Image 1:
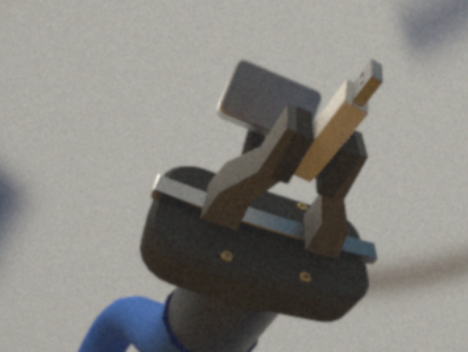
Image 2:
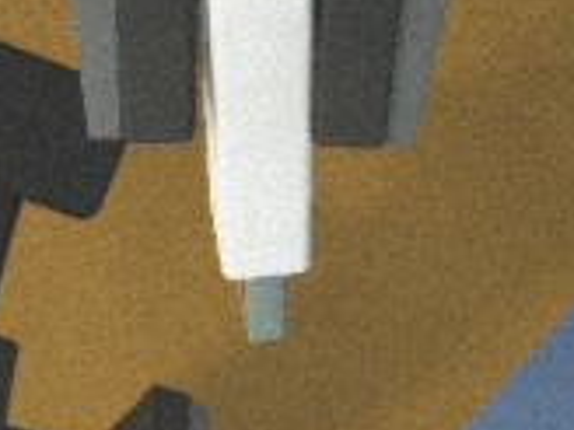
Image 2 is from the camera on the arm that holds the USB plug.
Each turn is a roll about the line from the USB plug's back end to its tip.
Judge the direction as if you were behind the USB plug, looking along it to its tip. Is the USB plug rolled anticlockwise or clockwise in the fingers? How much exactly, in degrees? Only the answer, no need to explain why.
7° anticlockwise
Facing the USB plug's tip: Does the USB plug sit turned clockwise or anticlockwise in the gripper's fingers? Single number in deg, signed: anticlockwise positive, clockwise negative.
-7
